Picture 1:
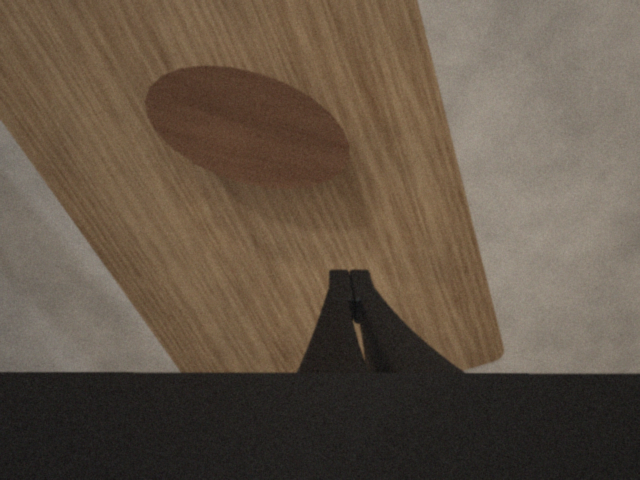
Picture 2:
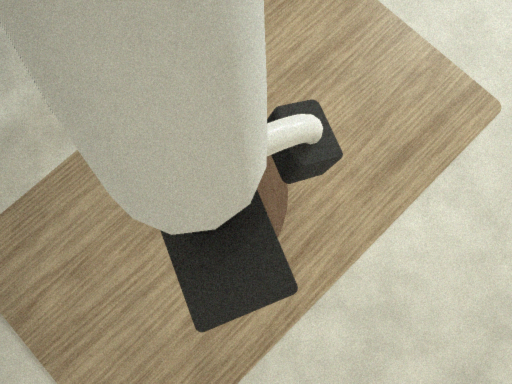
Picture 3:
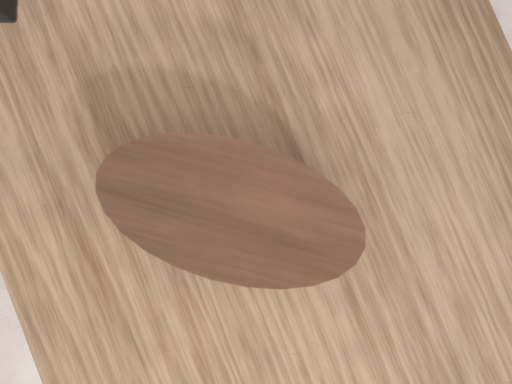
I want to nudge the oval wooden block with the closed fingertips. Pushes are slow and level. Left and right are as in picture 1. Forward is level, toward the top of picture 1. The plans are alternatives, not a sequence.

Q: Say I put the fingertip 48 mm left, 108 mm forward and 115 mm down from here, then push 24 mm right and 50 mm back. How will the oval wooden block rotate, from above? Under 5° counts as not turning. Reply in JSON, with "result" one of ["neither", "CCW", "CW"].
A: {"result": "CW"}

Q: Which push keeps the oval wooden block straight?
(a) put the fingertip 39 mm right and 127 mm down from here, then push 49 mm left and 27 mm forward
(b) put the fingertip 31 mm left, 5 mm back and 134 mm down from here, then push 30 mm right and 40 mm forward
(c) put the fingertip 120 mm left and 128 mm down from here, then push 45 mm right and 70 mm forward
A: (a)

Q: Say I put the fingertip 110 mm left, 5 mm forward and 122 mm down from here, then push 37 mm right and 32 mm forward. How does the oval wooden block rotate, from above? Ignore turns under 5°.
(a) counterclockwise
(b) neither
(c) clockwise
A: b

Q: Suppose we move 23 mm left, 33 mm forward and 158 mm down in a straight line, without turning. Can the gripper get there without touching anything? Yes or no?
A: No

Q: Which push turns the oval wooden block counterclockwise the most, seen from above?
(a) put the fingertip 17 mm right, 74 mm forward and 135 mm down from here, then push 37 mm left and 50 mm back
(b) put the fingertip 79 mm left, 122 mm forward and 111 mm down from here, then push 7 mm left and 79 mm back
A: (b)

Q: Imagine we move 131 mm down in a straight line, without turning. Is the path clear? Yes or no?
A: Yes

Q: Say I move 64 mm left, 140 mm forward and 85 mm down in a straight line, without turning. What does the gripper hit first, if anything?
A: Nothing
